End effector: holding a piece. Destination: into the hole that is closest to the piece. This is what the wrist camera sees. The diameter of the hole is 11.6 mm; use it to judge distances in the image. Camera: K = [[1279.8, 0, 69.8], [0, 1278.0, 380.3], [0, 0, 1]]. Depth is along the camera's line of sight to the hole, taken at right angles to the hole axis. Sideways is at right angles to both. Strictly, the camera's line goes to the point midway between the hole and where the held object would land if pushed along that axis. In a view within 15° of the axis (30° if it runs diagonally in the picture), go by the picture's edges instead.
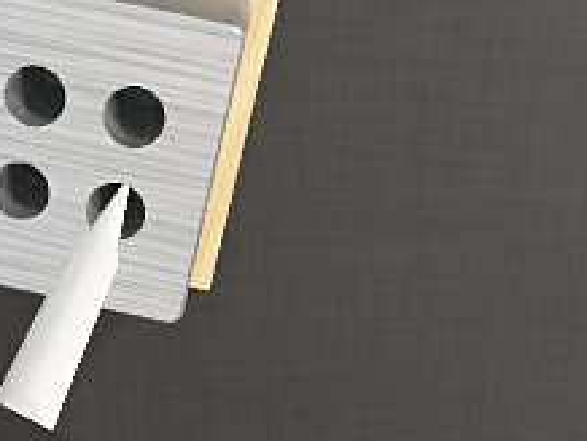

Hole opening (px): (134, 117)
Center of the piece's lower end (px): (125, 188)
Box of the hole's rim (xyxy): [102, 86, 165, 147]
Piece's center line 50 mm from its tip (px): (70, 310)
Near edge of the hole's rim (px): (146, 88)
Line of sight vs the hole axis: 17 deg
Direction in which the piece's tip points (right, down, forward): [0.18, -0.44, 0.88]
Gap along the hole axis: 34.8 mm
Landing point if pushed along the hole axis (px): (149, 127)
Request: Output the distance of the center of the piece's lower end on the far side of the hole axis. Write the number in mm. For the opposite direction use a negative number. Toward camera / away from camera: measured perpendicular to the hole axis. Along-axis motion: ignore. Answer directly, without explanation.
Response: 0.6
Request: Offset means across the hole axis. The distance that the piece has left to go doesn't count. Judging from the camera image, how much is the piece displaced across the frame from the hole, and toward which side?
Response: 3.3 mm toward the right
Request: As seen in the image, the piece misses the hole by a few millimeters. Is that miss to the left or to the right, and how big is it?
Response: To the right, 3.3 mm
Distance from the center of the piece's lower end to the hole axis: 3.4 mm
